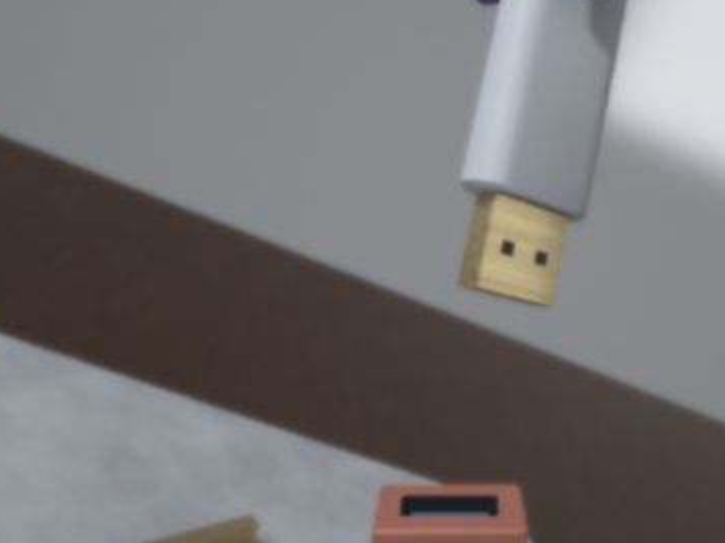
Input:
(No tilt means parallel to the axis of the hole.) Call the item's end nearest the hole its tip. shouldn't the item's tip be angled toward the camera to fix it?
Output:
no
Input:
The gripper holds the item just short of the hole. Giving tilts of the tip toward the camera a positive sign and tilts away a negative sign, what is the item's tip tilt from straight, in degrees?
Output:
+17°
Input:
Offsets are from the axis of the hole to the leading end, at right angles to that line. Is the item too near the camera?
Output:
No
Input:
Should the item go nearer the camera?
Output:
Yes
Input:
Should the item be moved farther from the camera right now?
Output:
No
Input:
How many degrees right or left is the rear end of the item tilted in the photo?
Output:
12° right.
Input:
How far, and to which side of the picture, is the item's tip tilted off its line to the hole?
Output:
12° to the left
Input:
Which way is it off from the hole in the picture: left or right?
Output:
Right
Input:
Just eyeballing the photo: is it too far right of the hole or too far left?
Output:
It's too far right.
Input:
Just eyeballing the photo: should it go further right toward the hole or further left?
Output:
It should go further left.
